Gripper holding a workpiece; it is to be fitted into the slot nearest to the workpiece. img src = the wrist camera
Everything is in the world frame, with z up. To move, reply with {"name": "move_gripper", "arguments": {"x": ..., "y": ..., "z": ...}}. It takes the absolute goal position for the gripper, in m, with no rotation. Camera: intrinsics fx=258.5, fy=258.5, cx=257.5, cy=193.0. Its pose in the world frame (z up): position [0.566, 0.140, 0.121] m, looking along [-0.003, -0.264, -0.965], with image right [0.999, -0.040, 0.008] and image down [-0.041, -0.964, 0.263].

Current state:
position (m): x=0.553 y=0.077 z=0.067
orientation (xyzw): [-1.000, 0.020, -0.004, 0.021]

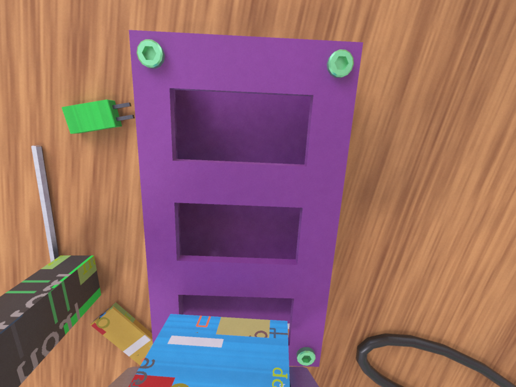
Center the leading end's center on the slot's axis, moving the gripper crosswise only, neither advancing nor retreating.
{"name": "move_gripper", "arguments": {"x": 0.554, "y": 0.076, "z": 0.067}}
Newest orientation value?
[-1.000, 0.020, -0.004, 0.021]
